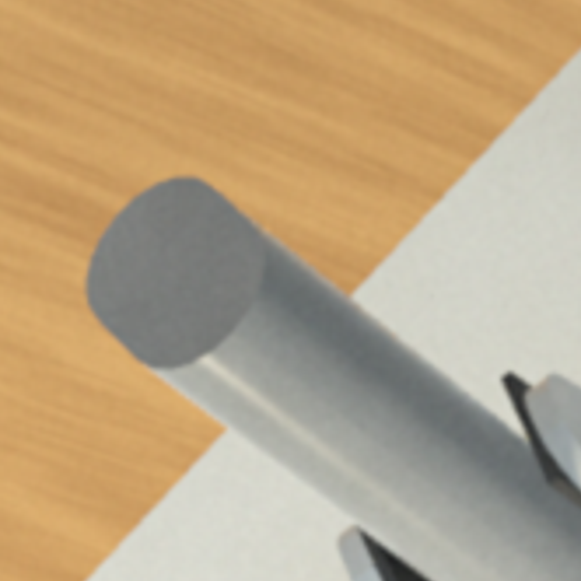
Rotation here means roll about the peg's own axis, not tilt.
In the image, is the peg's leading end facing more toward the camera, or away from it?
toward

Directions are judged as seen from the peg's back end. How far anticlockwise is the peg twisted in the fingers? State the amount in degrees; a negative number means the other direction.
-18
